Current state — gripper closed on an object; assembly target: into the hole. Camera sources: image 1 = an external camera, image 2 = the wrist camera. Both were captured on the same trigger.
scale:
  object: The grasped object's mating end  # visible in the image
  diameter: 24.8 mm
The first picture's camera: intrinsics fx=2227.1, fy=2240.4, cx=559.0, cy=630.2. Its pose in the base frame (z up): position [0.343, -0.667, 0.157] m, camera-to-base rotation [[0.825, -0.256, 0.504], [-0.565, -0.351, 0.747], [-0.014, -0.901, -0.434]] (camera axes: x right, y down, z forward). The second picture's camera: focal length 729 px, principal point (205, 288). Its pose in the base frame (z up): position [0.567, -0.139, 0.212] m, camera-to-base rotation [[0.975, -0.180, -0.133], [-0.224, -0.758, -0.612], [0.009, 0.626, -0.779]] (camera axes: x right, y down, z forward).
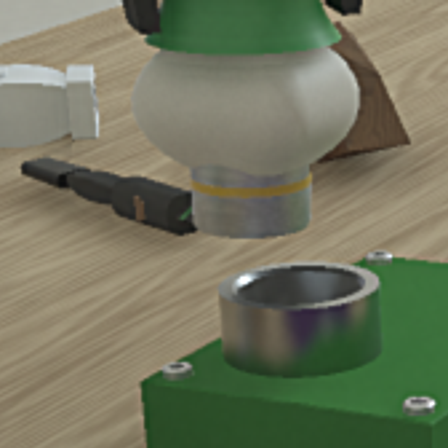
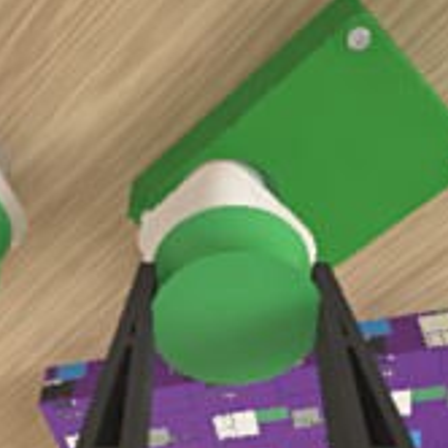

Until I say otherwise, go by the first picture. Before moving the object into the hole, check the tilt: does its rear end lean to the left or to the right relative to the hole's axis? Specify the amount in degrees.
Right, 1°
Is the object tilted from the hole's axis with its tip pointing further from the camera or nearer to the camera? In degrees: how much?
Nearer, 1°
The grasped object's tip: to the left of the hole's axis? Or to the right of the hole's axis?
Left
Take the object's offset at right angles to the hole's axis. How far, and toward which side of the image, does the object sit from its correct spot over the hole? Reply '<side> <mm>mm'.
left 8.7mm
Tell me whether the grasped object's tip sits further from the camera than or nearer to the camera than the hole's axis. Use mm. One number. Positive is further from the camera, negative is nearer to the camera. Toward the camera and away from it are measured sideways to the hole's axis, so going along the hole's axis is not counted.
16.5
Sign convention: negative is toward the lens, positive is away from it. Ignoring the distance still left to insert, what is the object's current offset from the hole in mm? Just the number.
16.5
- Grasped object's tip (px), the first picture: (252, 224)
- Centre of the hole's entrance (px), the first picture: (298, 284)
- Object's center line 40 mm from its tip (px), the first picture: (242, 30)
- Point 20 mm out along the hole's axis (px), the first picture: (292, 188)
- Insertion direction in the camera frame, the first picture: [0.01, 0.90, 0.43]
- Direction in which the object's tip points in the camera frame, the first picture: [-0.01, 0.91, 0.41]
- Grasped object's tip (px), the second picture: (222, 195)
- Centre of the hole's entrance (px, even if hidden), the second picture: (234, 230)
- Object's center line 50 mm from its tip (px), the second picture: (234, 302)
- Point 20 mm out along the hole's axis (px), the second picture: (237, 268)
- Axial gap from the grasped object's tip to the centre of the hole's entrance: 8.5 mm
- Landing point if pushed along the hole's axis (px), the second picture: (221, 180)
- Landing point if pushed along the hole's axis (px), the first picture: (255, 264)
